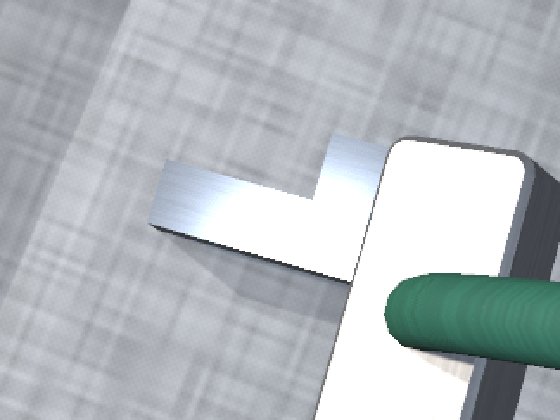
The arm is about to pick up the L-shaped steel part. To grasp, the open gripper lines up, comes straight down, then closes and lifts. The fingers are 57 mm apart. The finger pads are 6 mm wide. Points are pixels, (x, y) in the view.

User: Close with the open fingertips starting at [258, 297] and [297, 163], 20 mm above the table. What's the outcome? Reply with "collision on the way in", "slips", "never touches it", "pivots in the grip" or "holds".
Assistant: holds
